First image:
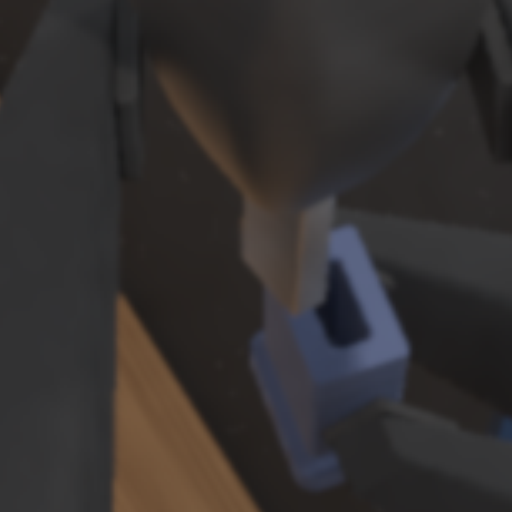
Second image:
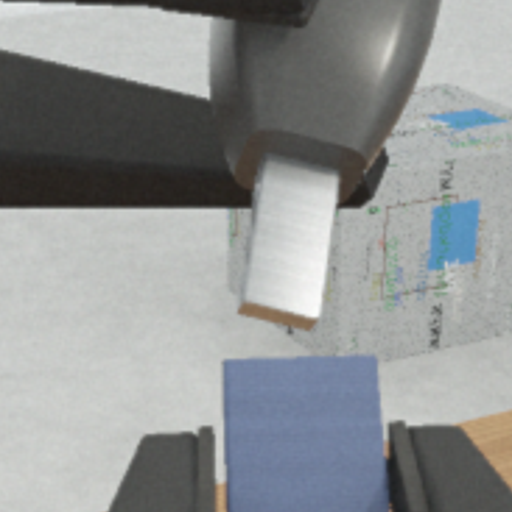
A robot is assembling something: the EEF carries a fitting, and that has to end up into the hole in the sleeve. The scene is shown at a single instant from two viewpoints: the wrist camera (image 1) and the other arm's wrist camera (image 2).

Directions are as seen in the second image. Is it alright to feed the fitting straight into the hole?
Not yet. Tilt the fitting's tail end 10° left and 5° away from the camera, pivoting on its tip. Turn it 14° clockwise, as seen from its tail end. Shift the fitting 0.2 cm right and 0.6 cm toward the camera. Then push it straight in.
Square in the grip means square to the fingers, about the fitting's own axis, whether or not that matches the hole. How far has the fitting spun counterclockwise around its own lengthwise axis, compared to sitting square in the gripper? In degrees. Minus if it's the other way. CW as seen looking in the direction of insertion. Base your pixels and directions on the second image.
+31
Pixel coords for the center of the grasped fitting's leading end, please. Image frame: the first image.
(282, 278)
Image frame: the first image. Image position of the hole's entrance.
(334, 302)
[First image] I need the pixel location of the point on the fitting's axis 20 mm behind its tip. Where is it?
(292, 134)
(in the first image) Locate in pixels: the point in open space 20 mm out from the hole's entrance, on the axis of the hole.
(341, 206)
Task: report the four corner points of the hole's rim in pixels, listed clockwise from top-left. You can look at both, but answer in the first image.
(297, 268), (337, 255), (373, 337), (331, 351)
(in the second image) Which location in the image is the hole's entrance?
(297, 382)
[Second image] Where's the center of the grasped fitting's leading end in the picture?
(277, 316)
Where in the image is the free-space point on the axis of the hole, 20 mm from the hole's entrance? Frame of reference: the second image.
(288, 224)
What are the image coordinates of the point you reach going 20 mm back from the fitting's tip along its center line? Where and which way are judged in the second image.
(300, 162)
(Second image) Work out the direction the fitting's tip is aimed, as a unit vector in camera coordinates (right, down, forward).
[-0.14, 0.93, -0.33]
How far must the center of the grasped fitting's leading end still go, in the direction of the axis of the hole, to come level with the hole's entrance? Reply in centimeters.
1.2 cm
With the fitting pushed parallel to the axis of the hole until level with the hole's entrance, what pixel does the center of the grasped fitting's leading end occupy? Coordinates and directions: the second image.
(282, 412)
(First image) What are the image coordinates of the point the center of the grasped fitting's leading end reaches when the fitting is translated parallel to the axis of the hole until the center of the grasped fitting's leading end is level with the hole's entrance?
(281, 334)
